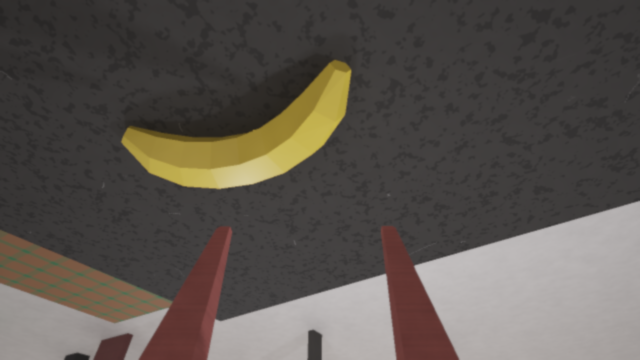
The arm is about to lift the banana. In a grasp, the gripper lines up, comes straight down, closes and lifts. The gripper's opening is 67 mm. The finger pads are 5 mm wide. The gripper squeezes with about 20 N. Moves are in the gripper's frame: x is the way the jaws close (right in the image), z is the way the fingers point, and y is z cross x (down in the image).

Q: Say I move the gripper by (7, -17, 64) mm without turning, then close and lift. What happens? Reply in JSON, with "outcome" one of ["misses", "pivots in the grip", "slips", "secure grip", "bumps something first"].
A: {"outcome": "slips"}
